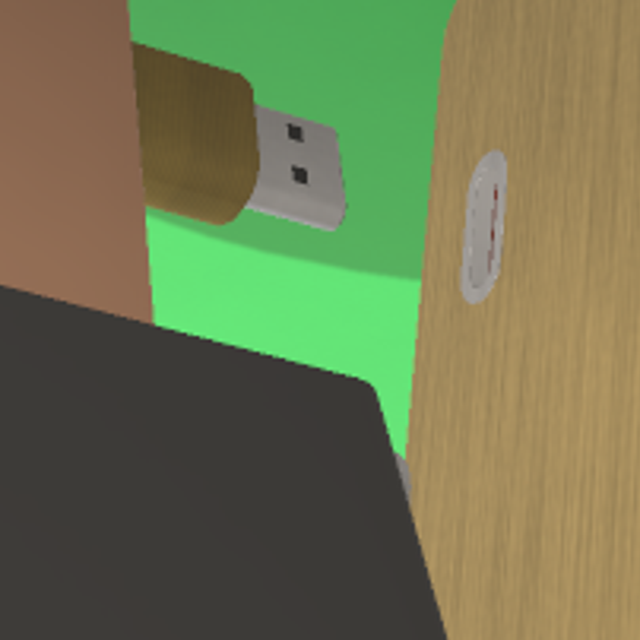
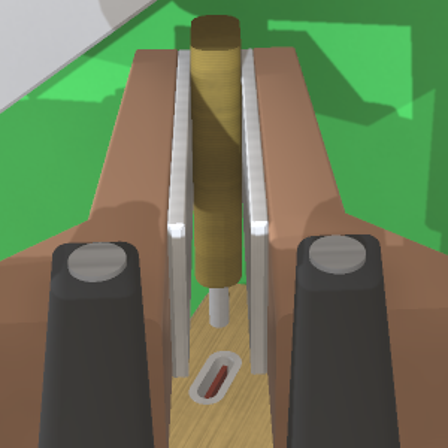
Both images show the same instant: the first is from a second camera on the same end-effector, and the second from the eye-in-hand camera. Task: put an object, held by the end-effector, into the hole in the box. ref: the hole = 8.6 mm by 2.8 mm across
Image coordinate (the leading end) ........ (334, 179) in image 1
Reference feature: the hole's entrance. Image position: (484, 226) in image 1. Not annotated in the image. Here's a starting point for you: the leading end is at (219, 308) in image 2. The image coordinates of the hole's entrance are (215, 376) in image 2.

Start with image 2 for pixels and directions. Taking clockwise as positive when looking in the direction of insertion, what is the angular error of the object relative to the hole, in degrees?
-23°

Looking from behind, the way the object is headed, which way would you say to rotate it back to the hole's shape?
Clockwise.

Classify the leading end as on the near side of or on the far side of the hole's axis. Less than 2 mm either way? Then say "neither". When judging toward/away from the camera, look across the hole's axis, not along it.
neither

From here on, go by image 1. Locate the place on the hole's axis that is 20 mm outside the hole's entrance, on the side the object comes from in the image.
(212, 148)

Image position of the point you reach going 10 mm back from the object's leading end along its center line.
(194, 139)

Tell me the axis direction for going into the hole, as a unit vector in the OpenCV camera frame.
[0.92, 0.26, 0.28]

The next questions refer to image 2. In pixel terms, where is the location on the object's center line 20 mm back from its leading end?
(217, 176)

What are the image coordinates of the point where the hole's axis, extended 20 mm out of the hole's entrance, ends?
(214, 253)

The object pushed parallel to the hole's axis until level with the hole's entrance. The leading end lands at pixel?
(220, 377)

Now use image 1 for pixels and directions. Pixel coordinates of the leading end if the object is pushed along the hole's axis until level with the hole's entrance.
(489, 223)

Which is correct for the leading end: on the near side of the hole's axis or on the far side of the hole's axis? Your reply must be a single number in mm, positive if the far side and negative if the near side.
-0.6
